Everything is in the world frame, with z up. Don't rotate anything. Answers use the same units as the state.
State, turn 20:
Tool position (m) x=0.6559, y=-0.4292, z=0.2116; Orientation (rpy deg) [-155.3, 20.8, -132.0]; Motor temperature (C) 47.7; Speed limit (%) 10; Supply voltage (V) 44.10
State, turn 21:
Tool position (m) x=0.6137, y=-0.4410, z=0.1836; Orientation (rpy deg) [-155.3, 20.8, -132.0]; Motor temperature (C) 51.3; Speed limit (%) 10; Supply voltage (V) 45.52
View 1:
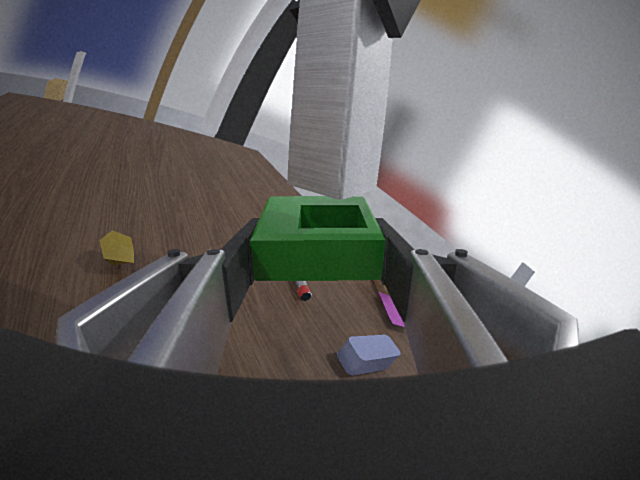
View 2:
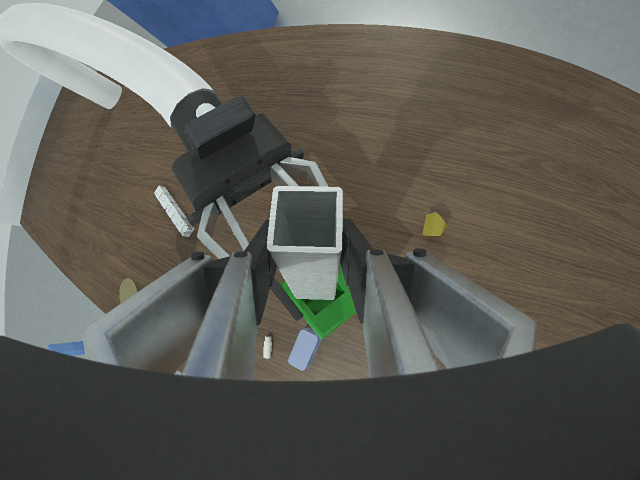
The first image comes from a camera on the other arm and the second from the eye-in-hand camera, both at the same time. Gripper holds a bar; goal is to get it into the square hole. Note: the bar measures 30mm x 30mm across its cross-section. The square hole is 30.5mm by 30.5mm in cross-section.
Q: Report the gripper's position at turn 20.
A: x=0.6559, y=-0.4292, z=0.2116
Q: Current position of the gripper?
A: x=0.6137, y=-0.4410, z=0.1836
